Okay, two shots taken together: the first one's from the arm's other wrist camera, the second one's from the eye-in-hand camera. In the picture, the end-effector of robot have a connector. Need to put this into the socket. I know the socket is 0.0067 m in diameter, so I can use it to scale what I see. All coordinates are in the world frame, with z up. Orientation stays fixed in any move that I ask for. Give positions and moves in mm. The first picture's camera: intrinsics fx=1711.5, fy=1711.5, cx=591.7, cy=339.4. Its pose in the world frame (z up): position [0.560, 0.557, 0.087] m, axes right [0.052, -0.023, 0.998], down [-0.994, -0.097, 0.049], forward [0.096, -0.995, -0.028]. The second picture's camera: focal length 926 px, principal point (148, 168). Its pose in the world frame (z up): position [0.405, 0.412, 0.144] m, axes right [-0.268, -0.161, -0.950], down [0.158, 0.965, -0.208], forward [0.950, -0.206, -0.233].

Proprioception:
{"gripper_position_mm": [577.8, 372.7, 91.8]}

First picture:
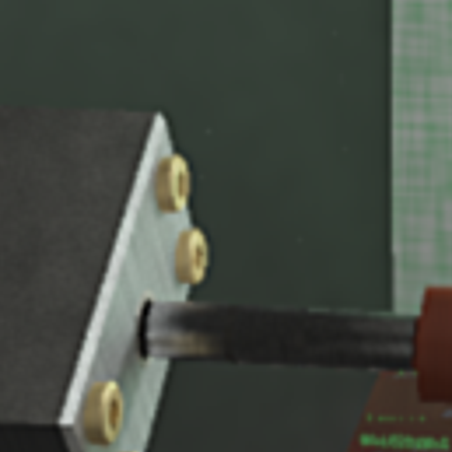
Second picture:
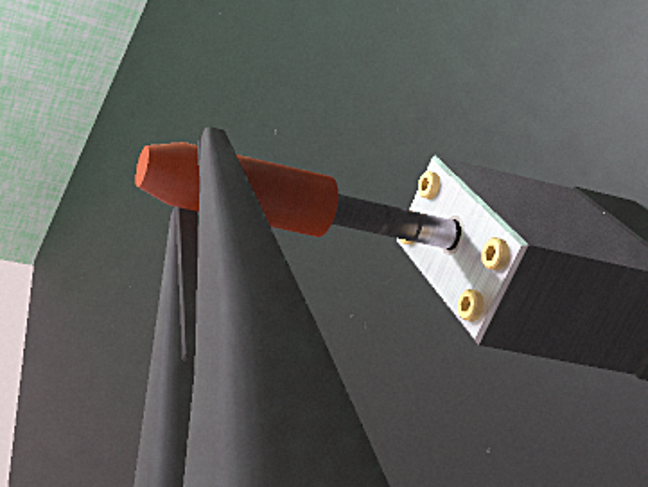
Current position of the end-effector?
[577.8, 372.7, 91.8]
